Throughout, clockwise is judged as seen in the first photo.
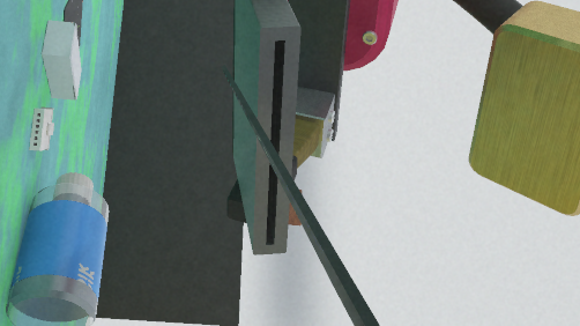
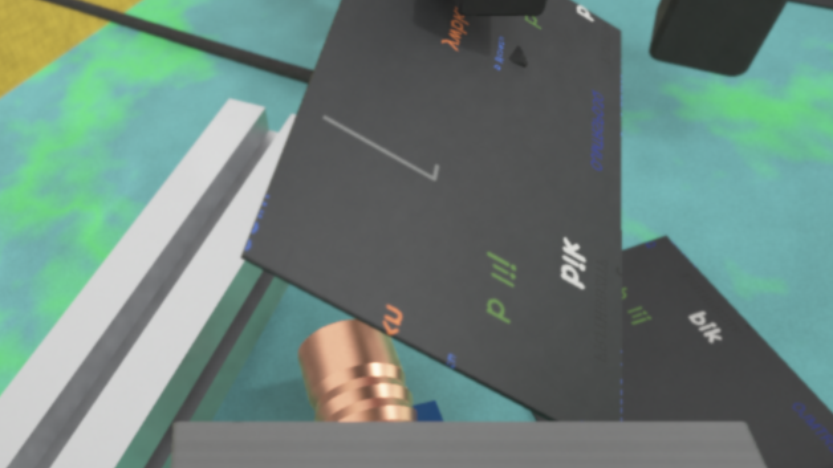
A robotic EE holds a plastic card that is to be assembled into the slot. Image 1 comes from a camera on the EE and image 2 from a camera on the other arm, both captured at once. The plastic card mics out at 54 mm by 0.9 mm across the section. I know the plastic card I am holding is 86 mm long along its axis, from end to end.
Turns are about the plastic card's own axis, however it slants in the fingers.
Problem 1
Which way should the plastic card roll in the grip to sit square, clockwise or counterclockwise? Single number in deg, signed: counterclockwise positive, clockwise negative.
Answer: -27
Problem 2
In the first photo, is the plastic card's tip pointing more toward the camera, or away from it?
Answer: Away
